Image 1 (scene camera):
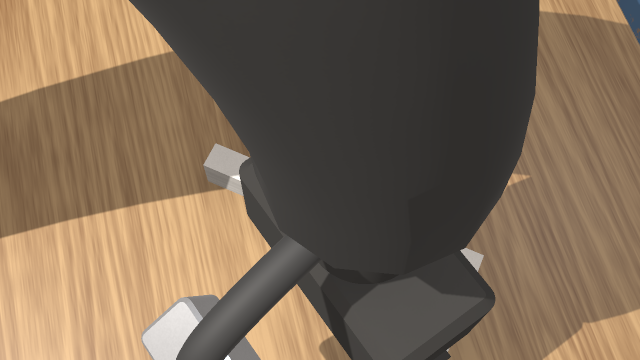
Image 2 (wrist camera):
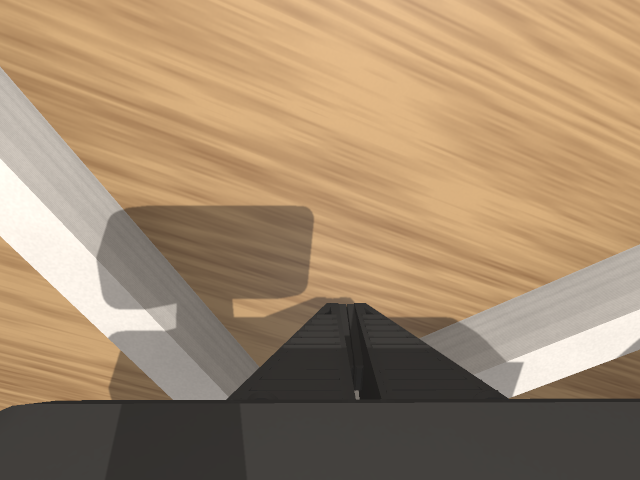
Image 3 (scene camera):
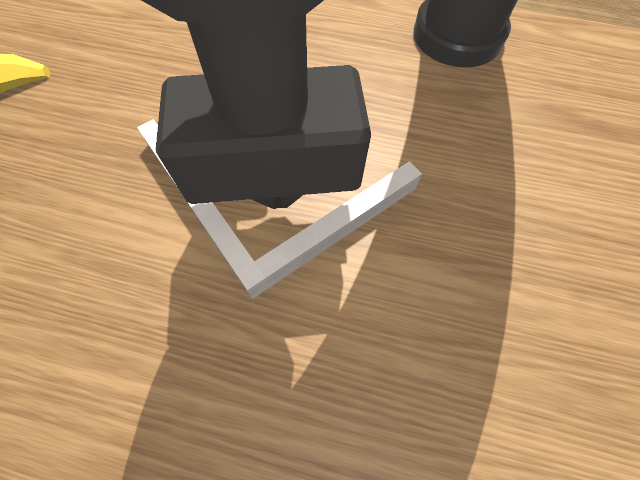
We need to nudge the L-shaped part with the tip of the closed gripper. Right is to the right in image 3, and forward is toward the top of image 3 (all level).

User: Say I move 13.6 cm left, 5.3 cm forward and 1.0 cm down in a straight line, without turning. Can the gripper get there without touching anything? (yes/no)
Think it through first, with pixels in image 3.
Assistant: Path of the gripper's tip: (279, 203) to (118, 153)
Height above the table: 1.3 cm to 0.3 cm
After 5.2 cm, a finger hits the L-shaped part at (200, 184).
Answer: no
